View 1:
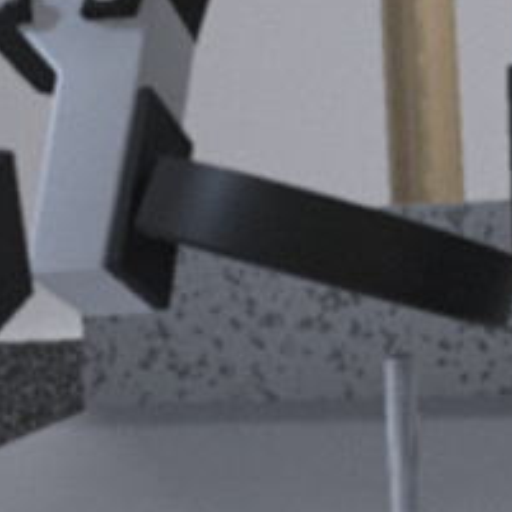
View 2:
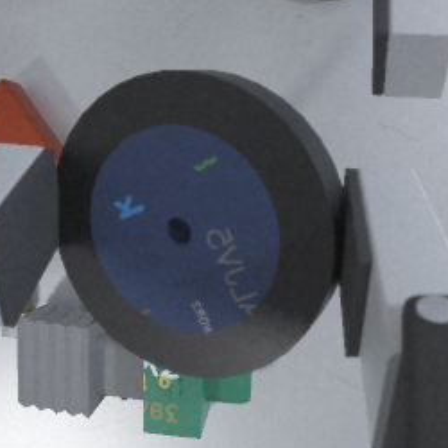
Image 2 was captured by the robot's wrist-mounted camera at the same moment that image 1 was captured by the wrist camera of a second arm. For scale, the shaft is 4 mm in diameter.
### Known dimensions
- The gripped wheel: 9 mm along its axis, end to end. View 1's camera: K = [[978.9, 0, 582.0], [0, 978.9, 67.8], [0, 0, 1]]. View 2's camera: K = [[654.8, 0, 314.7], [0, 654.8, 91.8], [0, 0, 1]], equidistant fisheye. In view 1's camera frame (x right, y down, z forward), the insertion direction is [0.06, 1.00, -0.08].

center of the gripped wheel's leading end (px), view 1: (325, 281)
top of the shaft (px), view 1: (399, 355)
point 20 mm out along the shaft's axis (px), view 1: (392, 200)
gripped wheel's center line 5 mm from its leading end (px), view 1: (338, 244)
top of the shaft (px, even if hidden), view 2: (160, 208)
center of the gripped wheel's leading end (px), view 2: (204, 218)
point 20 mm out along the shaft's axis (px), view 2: (136, 216)
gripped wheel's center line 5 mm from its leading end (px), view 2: (190, 225)
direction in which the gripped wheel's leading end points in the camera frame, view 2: [0.28, -0.04, 0.96]
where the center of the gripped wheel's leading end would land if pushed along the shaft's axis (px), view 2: (210, 214)
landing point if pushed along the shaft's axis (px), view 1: (329, 360)
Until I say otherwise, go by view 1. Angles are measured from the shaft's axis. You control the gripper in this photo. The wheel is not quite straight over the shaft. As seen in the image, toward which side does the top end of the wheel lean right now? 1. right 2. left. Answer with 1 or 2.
1
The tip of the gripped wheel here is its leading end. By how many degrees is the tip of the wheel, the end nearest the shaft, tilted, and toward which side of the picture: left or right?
20° to the left
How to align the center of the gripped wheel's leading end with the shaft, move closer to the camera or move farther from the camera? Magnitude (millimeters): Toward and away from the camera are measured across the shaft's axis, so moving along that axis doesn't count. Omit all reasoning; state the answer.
closer, 2.2 mm
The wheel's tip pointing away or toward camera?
toward
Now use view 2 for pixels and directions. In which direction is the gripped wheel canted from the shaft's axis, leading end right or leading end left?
right
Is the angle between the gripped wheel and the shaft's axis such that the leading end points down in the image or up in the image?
up
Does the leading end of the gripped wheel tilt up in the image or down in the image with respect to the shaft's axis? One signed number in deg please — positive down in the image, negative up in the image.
-9
